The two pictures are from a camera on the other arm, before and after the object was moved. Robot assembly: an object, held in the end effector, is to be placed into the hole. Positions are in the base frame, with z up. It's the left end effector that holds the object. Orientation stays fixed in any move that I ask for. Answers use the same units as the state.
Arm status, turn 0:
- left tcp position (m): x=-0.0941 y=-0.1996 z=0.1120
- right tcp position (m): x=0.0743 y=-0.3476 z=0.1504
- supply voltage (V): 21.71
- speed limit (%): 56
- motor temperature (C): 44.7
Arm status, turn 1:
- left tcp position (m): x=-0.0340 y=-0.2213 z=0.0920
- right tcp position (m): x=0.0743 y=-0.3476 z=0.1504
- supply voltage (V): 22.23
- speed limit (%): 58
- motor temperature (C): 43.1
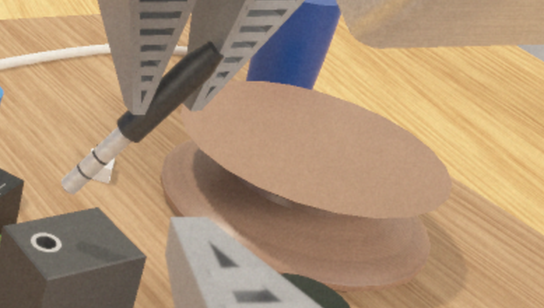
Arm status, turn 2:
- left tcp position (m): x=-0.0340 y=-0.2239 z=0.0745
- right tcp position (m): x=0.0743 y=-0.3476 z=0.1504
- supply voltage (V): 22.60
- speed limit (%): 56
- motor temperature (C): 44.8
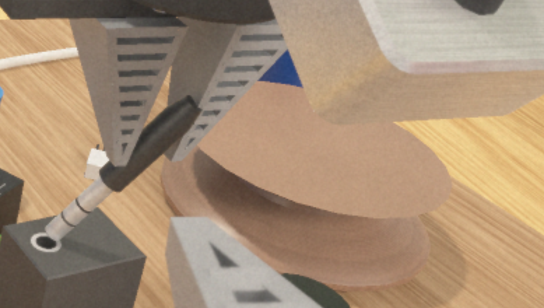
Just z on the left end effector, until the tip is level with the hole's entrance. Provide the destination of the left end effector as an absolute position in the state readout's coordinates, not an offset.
x=-0.0340 y=-0.2239 z=0.0732
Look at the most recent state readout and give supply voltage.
22.60 V
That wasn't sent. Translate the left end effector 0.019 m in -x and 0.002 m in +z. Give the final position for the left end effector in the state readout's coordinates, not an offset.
x=-0.0530 y=-0.2239 z=0.0765
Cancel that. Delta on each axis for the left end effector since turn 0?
x=0.0601 y=-0.0243 z=-0.0375
